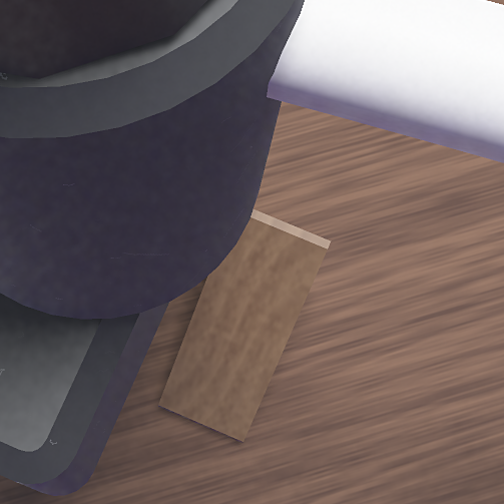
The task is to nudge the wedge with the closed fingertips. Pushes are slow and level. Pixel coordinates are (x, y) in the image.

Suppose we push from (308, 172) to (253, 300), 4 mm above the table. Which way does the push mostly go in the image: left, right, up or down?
down

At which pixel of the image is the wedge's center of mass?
(248, 309)

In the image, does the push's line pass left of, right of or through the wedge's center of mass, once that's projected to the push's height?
Through it

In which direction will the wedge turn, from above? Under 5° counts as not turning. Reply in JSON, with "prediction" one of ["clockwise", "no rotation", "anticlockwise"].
{"prediction": "no rotation"}
